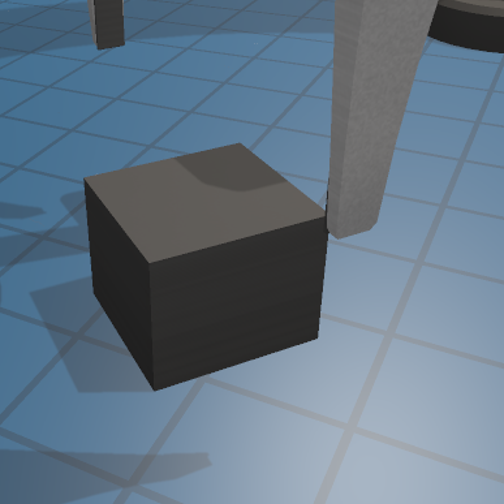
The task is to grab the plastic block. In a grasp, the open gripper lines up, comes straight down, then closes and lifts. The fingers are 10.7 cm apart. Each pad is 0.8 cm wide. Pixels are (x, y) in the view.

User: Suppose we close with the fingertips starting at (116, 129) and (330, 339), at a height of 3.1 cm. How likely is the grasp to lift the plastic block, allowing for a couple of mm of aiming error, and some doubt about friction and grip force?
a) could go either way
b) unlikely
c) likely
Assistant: c
